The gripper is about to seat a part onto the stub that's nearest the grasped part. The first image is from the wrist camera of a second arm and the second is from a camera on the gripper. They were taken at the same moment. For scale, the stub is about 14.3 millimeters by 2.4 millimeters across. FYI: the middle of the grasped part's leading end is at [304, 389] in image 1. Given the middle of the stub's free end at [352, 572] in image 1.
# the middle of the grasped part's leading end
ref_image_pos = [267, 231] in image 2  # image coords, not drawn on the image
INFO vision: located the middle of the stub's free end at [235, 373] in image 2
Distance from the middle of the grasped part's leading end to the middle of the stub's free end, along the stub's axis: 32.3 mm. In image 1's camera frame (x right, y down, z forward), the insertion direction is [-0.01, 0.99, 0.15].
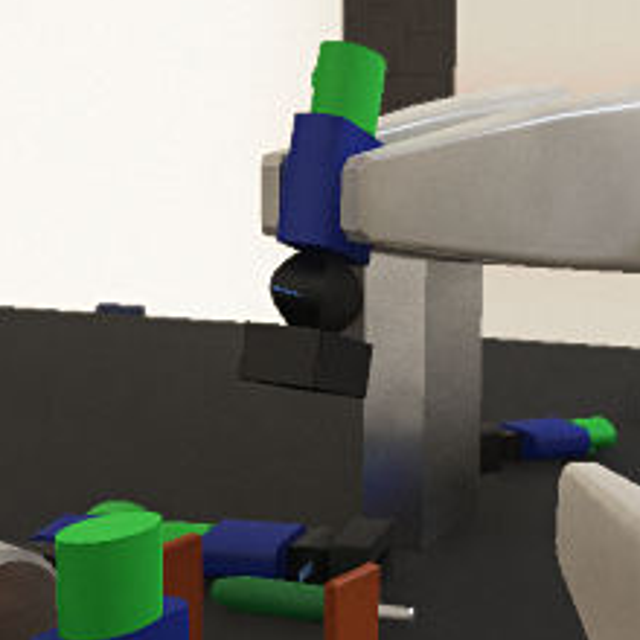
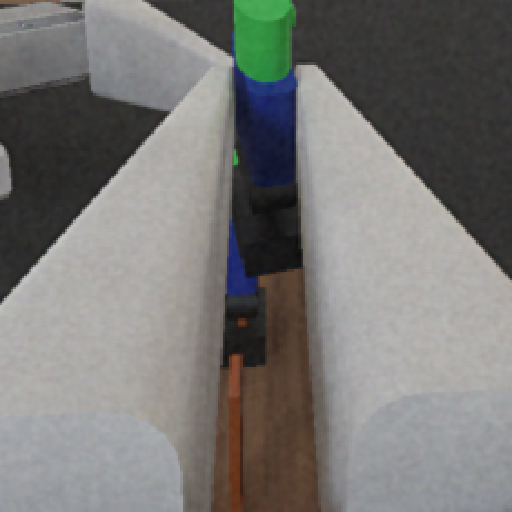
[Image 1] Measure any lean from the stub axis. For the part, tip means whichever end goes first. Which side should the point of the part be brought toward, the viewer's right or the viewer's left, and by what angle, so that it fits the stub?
The viewer's right, 8°

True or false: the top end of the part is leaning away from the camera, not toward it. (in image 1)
True

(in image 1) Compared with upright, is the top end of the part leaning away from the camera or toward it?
away

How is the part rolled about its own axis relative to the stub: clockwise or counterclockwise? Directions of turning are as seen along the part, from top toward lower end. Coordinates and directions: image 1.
Counterclockwise

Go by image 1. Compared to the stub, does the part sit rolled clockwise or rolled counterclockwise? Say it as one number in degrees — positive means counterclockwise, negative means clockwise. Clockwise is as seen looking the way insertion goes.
11

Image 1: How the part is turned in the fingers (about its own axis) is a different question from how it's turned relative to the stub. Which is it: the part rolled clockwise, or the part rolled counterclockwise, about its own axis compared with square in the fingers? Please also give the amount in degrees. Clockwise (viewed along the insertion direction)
11° counterclockwise

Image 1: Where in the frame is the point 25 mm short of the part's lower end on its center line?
[325, 245]

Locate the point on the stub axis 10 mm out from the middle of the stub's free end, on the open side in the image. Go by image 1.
[352, 516]

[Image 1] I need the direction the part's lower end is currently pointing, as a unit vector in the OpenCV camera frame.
[-0.14, 0.99, -0.06]

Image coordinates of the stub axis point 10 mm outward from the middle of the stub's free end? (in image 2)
[234, 333]

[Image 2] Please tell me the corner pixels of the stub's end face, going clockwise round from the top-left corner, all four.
[233, 355], [238, 354], [237, 392], [231, 392]

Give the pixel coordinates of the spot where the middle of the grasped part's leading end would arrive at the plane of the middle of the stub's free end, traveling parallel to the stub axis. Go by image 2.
[267, 359]

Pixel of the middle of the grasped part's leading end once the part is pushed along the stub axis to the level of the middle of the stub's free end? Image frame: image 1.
[304, 572]
